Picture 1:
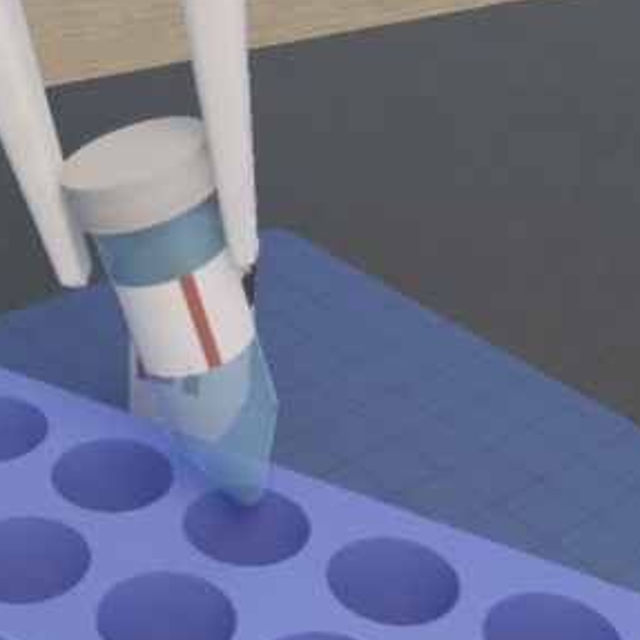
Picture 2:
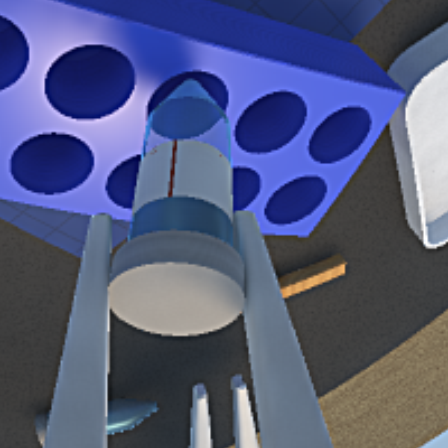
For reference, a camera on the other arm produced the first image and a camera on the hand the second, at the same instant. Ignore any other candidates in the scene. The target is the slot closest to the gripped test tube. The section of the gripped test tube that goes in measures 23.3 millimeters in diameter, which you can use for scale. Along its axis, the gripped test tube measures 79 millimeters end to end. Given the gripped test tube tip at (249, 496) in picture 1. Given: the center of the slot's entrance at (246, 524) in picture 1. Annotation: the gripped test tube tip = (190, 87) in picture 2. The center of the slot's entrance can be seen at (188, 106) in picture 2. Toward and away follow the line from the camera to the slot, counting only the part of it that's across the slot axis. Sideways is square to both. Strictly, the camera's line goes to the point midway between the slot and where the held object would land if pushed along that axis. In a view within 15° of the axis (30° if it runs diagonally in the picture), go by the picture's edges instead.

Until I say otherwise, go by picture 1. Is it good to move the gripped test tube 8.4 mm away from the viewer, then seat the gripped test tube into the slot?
No. That move goes the wrong way. Swing the gripped test tube's back end 19° to the right, pivoting on its tip. Move the gripped test tube 8.4 mm toward the viewer. Then slide it straight in.
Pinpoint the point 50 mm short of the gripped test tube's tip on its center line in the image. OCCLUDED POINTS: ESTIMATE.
(180, 294)
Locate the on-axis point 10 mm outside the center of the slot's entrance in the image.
(249, 486)
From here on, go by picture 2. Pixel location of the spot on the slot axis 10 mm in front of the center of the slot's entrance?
(197, 125)
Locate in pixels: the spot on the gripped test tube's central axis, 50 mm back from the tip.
(183, 204)
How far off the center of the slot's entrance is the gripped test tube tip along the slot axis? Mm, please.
1.1 mm
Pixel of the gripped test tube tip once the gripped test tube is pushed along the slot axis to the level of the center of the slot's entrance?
(189, 85)
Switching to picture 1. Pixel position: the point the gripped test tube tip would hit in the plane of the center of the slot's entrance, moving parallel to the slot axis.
(249, 500)
